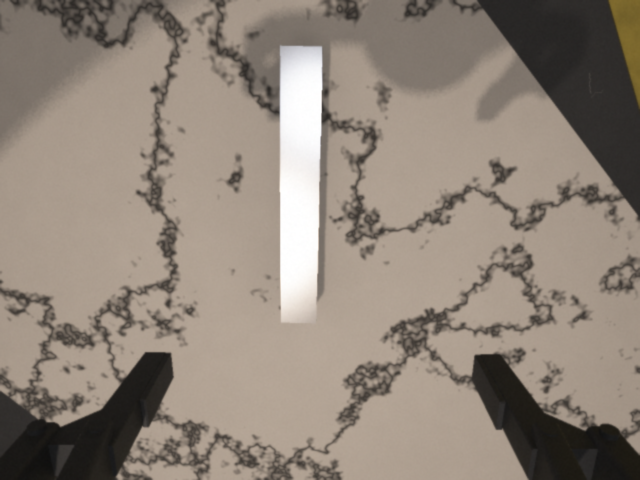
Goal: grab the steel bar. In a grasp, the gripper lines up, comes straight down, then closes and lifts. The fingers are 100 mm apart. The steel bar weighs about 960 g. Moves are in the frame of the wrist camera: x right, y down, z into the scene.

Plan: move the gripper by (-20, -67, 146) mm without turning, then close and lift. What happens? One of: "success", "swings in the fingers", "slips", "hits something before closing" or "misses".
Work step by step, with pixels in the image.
Open fingertips: (210, 199) and (368, 200)
Their height above the table: 21 mm
Way in: clear.
The fingers overlap it by 10 mm from their tips.
Width at the pads: 23 mm
Once gripped, the pads press on it head-on.
Weight: about 960 g
Center of mass: (300, 191), 4 mm horizontally from the middle of where it's gripped
The pads can hold that.
Answer: success
